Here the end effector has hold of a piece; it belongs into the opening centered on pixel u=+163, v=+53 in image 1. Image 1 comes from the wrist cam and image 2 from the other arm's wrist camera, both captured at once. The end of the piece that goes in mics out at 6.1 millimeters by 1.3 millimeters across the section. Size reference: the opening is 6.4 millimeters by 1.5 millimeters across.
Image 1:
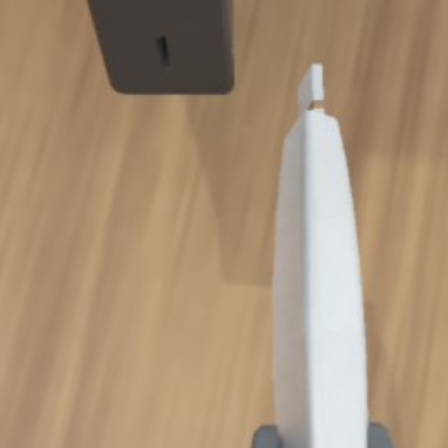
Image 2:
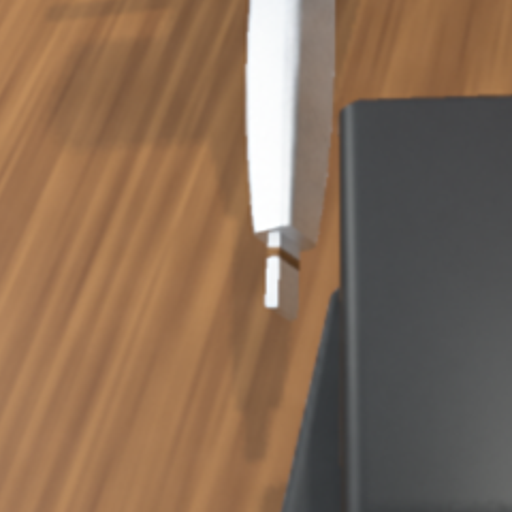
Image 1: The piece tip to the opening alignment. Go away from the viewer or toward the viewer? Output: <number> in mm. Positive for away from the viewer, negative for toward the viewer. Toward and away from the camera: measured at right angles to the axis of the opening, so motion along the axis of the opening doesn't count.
-0.3

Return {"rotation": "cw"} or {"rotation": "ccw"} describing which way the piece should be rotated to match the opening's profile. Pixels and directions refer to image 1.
{"rotation": "ccw"}

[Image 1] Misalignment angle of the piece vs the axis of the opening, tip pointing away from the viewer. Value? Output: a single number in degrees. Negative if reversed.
-1

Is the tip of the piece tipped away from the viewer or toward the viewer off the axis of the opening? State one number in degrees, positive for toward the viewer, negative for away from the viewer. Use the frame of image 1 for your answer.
1

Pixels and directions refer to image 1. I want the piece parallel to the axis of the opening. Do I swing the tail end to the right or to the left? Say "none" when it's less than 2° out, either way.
none

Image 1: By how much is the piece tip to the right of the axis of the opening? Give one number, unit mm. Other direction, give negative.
22.0

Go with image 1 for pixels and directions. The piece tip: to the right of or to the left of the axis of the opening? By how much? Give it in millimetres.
right, 22.0 mm

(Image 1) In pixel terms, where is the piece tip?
(308, 76)

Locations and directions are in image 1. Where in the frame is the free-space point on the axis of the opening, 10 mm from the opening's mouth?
(161, 105)

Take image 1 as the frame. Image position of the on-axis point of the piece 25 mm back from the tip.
(313, 213)

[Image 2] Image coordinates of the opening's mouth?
(453, 322)

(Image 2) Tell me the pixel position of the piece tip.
(283, 313)

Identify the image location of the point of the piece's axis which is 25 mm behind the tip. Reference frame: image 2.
(288, 148)

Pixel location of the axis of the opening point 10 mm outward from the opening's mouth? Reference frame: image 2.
(449, 250)

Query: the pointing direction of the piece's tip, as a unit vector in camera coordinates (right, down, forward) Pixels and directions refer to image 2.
[0.04, 0.92, -0.39]

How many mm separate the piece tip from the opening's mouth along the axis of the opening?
2.7 mm

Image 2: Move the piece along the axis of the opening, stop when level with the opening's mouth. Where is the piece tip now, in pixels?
(282, 333)

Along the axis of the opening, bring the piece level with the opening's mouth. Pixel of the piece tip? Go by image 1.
(308, 63)

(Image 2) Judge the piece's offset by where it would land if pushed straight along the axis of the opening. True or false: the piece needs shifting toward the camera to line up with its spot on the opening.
True

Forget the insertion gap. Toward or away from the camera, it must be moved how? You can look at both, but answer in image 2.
Toward the camera

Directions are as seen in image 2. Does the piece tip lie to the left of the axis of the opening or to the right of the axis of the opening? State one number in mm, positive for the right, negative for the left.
-21.8

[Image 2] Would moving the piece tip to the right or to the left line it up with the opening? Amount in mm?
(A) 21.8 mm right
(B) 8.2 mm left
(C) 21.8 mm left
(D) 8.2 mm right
A
